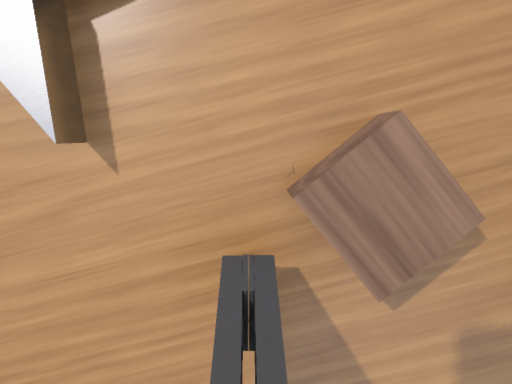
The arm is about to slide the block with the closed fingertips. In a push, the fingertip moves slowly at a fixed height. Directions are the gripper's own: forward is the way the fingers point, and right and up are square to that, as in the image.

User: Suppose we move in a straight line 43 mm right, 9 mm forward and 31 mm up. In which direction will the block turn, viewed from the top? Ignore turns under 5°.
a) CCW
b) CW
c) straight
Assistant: b

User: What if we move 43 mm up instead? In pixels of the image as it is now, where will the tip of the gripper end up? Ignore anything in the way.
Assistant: [247, 159]
